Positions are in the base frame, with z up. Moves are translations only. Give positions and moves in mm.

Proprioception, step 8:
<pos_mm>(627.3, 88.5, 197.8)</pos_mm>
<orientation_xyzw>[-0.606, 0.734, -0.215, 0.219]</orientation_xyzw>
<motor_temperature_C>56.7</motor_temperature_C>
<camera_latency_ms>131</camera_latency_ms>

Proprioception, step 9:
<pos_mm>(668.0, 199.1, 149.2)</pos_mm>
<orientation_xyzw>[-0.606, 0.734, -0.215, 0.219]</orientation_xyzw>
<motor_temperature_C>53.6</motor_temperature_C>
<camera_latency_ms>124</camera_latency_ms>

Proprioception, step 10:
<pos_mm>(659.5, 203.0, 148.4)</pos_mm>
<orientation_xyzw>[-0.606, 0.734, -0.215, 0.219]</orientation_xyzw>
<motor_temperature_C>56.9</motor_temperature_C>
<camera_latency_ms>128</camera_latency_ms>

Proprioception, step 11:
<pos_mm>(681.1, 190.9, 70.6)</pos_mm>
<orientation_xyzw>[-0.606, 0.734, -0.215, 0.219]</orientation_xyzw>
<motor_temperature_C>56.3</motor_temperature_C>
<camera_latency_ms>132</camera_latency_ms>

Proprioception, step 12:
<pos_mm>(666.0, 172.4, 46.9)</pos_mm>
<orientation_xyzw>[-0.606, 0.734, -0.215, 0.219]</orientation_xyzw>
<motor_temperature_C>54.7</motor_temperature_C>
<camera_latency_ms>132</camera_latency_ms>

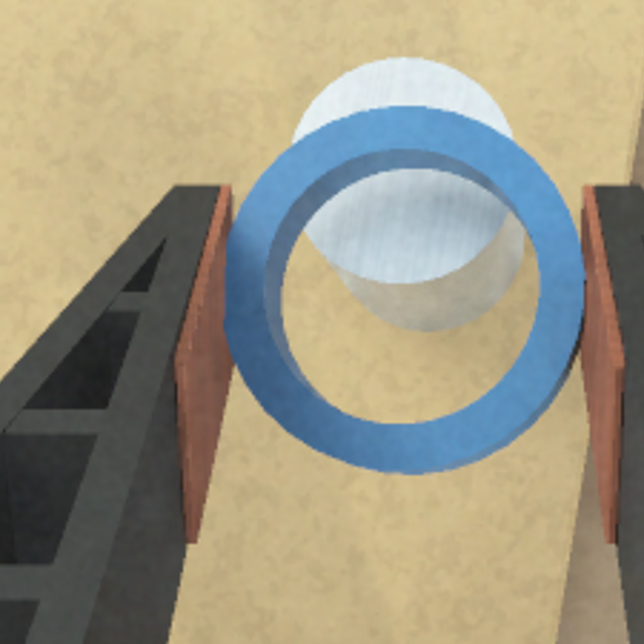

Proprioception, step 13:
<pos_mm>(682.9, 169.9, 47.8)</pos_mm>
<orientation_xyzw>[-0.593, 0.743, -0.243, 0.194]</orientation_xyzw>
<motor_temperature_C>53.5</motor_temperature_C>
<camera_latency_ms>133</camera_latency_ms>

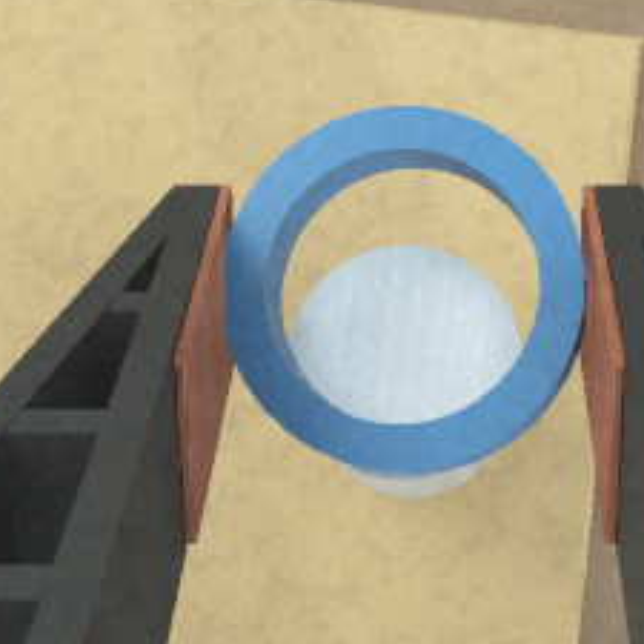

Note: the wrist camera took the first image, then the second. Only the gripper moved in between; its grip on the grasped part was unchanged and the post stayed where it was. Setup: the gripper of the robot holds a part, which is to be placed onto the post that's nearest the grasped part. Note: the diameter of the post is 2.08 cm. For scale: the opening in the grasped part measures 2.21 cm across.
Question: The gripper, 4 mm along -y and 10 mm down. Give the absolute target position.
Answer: (682.9, 165.9, 37.8)
